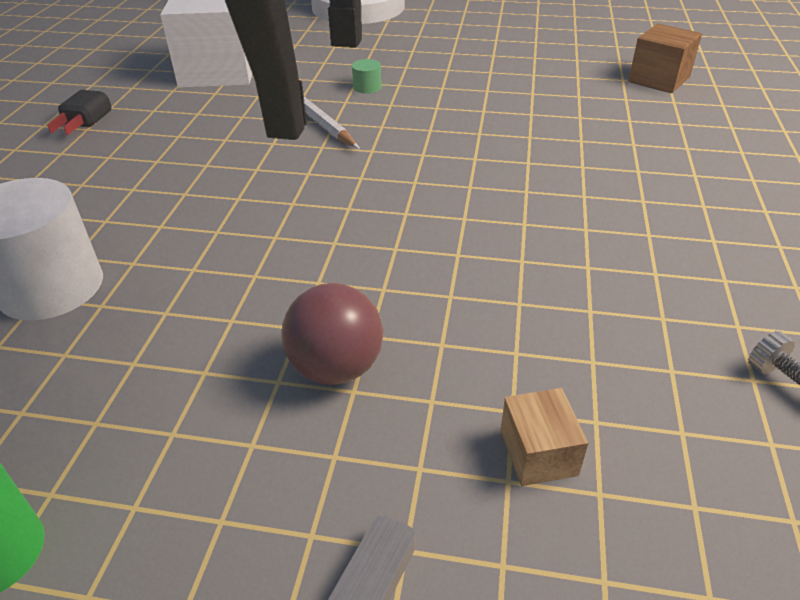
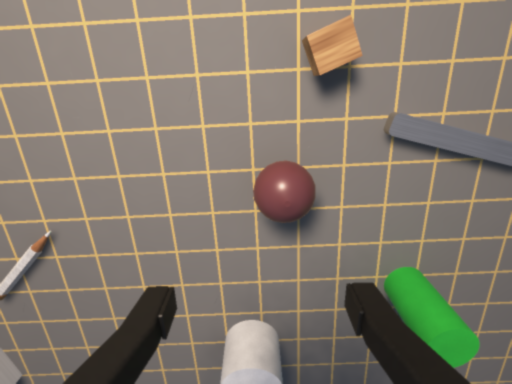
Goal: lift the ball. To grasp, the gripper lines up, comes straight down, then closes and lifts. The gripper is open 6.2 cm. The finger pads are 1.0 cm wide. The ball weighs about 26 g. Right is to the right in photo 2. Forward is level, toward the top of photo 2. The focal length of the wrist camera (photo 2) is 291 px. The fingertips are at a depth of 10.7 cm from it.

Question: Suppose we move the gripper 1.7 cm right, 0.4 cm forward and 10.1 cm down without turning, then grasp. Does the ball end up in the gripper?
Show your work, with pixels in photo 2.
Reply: Open fingertips: [237, 190] and [327, 188]
Their height above the table: 2.5 cm
Way in: clear.
The fingers overlap it by 1.8 cm from their tips.
Width at the pads: 4.2 cm
Once gripped, the pads press on it about 10° from head-on.
Weight: about 26 g
Center of mass: [284, 191], 0.3 cm horizontally from the middle of where it's gripped
The pads can hold that.
Answer: Yes.

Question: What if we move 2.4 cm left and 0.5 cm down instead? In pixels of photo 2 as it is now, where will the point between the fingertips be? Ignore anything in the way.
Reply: [198, 287]

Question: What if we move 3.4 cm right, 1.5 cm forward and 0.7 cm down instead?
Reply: [352, 249]
